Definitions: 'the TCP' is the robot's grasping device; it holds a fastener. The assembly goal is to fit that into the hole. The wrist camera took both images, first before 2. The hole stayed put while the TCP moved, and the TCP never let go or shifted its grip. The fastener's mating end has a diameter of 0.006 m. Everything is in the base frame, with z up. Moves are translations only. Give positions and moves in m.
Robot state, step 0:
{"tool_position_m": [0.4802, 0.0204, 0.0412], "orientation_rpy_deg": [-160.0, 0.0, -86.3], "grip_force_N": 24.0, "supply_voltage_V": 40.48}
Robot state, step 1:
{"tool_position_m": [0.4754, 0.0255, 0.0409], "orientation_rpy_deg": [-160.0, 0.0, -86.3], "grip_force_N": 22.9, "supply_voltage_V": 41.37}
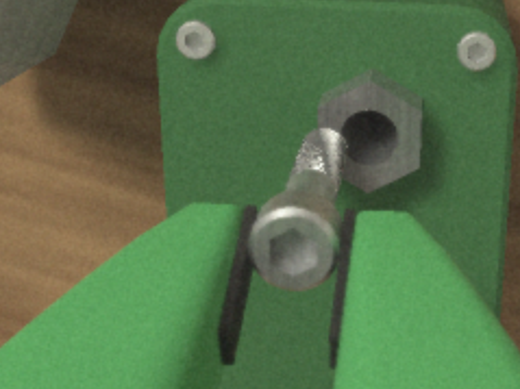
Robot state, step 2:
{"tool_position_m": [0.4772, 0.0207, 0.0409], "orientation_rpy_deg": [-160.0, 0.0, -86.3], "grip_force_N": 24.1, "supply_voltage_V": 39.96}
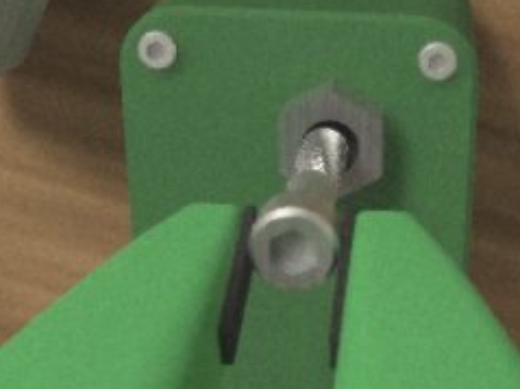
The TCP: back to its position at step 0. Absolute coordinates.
[0.4802, 0.0204, 0.0412]
